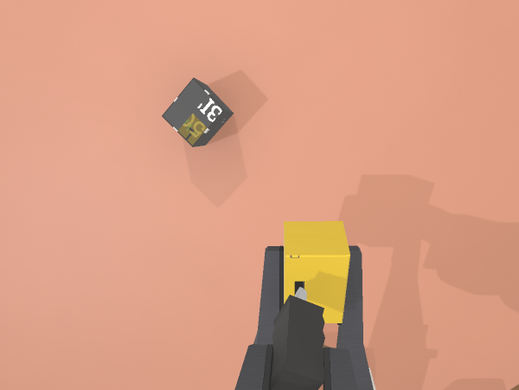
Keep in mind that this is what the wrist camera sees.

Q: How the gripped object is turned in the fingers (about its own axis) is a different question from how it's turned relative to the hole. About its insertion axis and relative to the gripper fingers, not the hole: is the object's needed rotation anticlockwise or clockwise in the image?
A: anticlockwise
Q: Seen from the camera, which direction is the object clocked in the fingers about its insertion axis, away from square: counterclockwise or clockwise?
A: clockwise
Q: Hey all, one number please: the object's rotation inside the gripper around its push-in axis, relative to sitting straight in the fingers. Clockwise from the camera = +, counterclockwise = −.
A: 24.1°
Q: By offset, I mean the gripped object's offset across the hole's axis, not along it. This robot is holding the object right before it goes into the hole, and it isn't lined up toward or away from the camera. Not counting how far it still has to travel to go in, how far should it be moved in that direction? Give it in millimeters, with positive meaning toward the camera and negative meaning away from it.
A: -3.1 mm
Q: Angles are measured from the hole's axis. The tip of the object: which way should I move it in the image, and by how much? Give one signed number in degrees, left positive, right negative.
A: 4.0°
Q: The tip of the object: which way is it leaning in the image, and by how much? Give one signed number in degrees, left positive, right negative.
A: -4.0°
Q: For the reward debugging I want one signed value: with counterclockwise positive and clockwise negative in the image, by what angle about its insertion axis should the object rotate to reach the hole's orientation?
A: 24.1°
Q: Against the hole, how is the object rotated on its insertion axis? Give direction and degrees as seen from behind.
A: Clockwise 24.1°
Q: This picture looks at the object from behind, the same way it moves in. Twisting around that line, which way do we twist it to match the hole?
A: Counterclockwise.
